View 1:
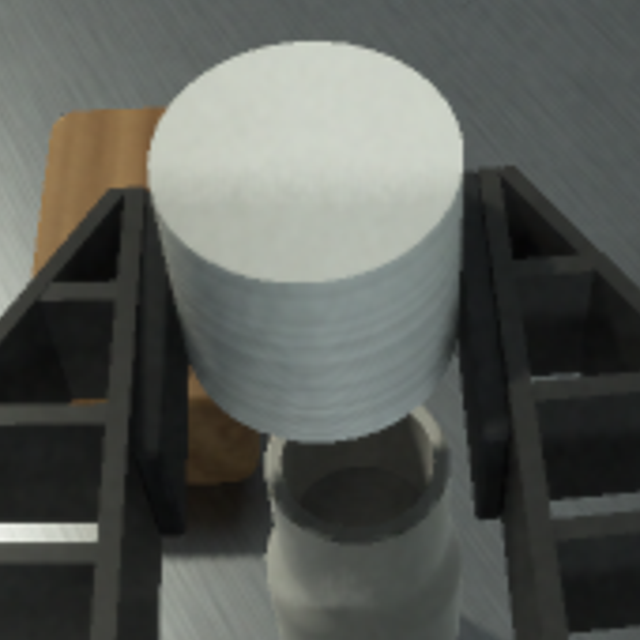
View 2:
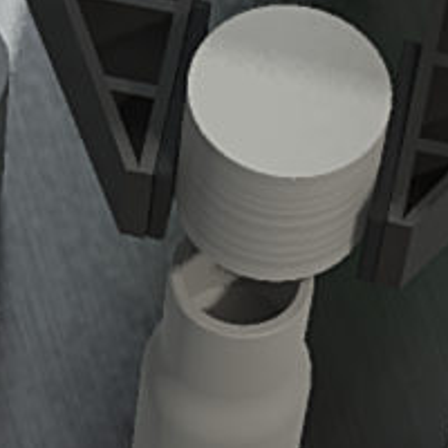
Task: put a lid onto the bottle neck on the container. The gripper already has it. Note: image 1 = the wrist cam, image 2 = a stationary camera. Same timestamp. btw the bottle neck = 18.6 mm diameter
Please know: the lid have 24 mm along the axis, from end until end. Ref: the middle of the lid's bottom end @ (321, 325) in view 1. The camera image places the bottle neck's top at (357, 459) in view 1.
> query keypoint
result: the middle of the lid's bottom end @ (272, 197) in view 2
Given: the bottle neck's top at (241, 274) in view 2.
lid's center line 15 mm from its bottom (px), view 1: (311, 223)
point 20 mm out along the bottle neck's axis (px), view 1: (350, 354)
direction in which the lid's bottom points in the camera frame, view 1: [0.04, 0.75, 0.66]
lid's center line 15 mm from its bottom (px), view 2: (283, 130)
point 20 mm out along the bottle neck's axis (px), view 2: (254, 190)
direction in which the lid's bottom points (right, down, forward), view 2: [-0.06, 0.43, 0.90]
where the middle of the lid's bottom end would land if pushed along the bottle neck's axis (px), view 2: (257, 290)
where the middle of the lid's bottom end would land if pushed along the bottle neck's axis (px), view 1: (332, 445)
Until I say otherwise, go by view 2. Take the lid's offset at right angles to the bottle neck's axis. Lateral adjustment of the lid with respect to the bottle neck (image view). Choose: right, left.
Left
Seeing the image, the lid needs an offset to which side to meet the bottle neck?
The left
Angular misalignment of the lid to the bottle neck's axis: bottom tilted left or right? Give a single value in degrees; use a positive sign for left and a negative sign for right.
0.0
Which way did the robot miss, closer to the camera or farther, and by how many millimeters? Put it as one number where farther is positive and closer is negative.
-2.0 mm
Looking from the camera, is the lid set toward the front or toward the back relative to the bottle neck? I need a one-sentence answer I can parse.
It is set toward the front.
